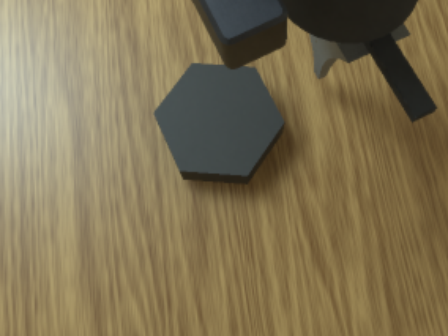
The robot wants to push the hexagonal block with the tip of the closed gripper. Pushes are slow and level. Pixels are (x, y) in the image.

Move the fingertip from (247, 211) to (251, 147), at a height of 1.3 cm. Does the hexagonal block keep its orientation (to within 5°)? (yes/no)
no
